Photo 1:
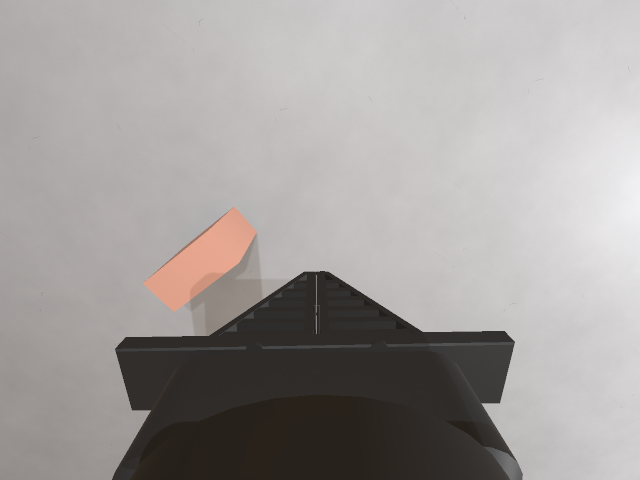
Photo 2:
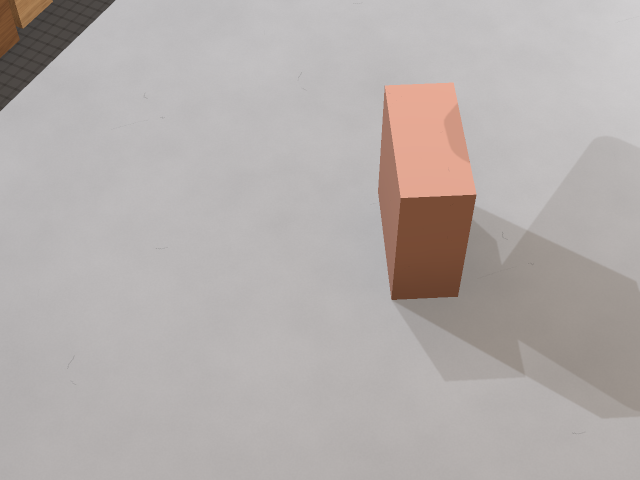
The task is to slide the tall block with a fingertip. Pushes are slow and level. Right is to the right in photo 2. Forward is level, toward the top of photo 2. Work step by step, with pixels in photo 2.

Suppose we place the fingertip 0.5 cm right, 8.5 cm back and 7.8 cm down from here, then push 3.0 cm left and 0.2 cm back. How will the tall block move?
Center of mass: [422, 192]
Path: [505, 141] to [433, 144]
The push is 6.5 cm up, and the edge of the base is 1.5 cm past the center of mass.
Tipping takes table friction over about 0.2, and most tables have more.
Answer: It starts to tip over.
